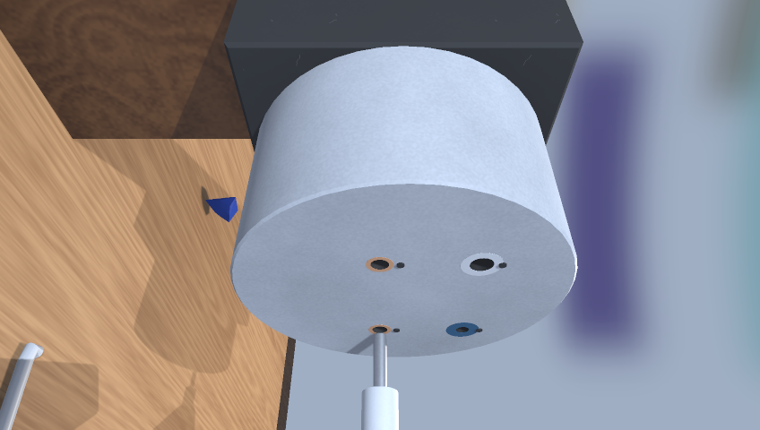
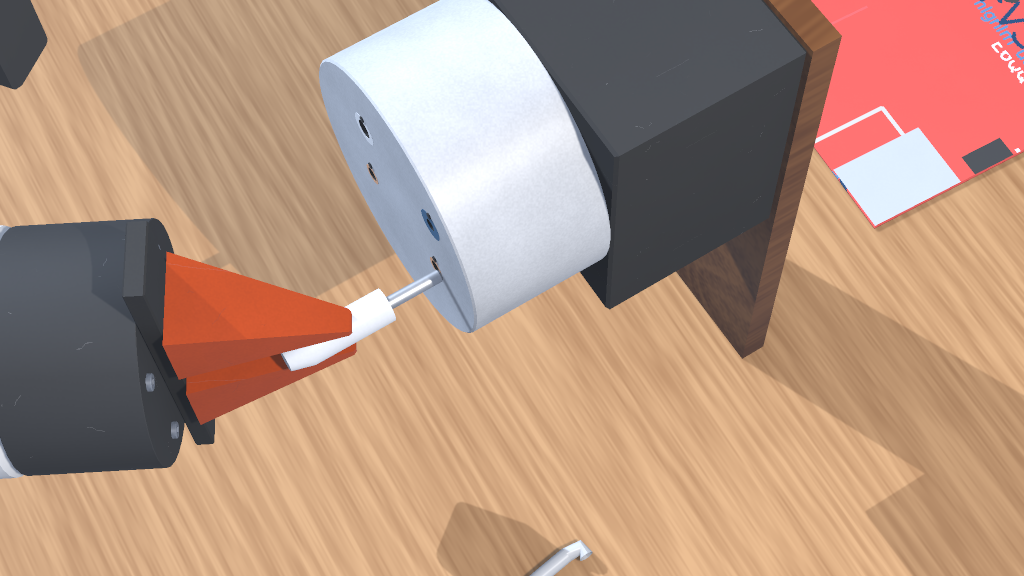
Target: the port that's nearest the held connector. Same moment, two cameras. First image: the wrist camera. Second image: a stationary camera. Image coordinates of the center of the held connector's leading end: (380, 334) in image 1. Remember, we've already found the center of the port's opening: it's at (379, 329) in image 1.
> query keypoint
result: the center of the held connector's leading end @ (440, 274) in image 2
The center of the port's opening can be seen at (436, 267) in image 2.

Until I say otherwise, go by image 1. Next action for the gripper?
Shift the held connector 2.8 mm toward the camera. Then slide it straight in.
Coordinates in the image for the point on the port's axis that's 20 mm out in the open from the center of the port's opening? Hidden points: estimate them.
(379, 395)
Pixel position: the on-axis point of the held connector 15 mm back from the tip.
(380, 382)
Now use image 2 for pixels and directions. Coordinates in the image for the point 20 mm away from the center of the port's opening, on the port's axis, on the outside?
(376, 300)
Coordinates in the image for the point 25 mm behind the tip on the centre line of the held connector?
(365, 316)
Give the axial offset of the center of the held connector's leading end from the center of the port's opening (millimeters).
0.2
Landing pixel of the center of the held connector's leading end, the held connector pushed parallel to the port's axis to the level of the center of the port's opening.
(441, 274)
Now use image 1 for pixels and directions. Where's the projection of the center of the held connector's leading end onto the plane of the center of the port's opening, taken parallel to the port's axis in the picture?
(380, 333)
